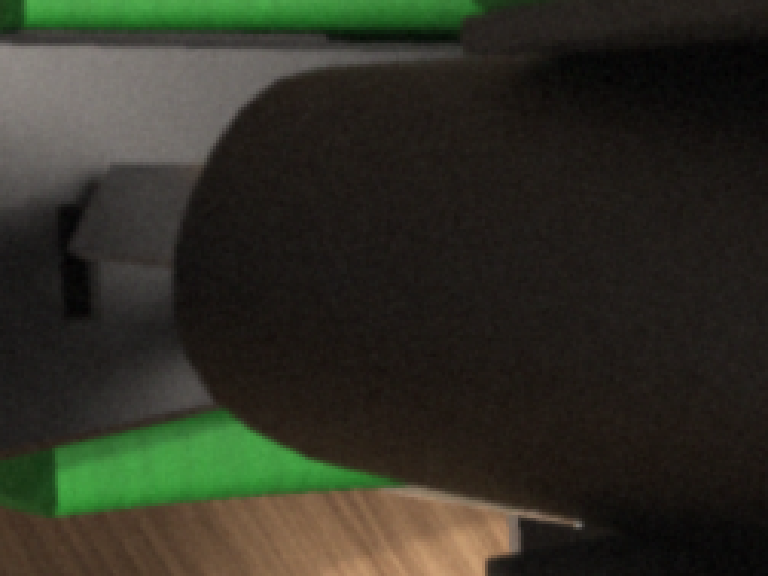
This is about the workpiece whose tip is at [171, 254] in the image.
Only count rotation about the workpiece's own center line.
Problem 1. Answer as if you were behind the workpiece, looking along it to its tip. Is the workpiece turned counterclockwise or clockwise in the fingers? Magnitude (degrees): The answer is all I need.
32° clockwise
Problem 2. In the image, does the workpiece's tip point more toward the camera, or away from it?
Away
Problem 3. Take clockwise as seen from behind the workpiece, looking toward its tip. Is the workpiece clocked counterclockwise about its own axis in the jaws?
No
